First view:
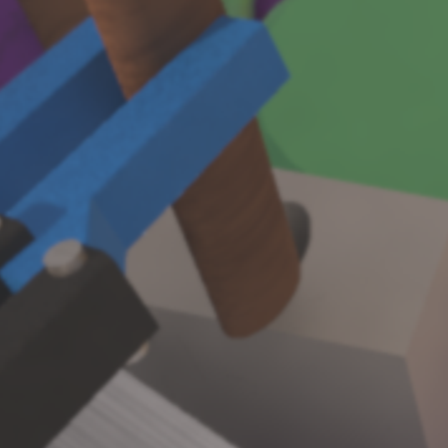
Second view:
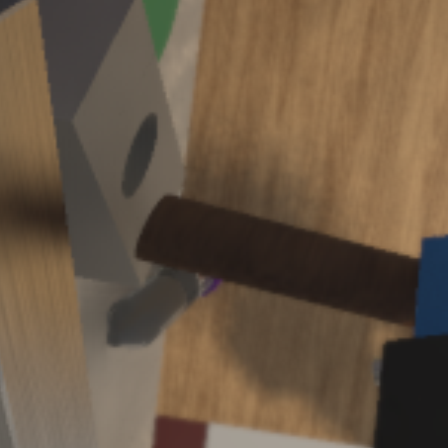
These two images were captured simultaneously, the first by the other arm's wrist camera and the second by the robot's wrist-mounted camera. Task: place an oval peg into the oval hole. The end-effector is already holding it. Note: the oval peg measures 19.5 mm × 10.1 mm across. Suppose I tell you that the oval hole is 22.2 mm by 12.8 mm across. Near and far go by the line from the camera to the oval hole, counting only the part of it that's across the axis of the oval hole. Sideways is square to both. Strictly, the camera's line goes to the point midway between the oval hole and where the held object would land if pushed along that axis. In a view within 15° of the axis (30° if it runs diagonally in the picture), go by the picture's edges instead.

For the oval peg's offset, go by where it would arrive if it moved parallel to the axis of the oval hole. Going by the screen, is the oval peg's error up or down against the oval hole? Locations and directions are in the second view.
The error is down on the screen.

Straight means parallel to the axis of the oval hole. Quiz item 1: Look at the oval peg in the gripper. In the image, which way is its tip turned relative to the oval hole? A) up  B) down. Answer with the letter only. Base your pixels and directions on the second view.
A

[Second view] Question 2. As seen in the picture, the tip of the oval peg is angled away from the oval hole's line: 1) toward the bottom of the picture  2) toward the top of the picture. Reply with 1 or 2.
2

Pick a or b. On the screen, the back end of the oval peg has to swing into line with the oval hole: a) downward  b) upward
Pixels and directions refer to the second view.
b

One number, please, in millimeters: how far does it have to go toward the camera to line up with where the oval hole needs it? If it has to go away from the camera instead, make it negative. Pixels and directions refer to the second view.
-4.0 mm
